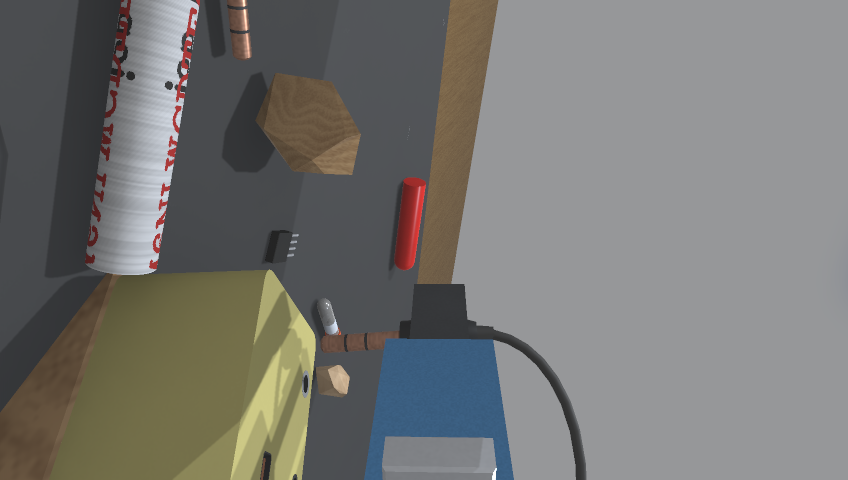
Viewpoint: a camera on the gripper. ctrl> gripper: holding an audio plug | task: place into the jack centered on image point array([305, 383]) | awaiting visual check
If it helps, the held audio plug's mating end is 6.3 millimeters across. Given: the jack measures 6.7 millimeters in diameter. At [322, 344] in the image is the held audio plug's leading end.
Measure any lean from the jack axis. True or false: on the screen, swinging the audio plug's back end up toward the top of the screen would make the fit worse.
True
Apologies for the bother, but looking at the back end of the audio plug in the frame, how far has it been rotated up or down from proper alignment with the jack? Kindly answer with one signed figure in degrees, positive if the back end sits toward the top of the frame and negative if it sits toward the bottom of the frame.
+2.2°
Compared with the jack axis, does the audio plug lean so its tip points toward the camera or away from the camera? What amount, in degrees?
1.8° away
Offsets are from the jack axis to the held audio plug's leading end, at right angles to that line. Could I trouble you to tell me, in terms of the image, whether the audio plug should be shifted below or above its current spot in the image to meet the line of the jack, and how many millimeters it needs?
Below, 14.2 mm
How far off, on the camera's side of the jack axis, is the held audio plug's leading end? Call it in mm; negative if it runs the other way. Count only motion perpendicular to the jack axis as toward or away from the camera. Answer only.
7.0
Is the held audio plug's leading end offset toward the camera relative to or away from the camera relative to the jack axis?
Toward
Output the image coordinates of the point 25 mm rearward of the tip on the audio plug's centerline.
[388, 340]
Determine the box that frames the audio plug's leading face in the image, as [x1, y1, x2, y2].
[320, 338, 323, 350]
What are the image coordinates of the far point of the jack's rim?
[308, 383]
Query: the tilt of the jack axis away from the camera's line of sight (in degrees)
74.2
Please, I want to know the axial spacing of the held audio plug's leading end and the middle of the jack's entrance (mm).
7.8
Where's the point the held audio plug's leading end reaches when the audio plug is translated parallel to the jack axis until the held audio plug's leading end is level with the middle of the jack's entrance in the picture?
[301, 345]
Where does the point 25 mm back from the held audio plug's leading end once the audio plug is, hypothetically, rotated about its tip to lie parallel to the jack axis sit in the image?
[389, 342]
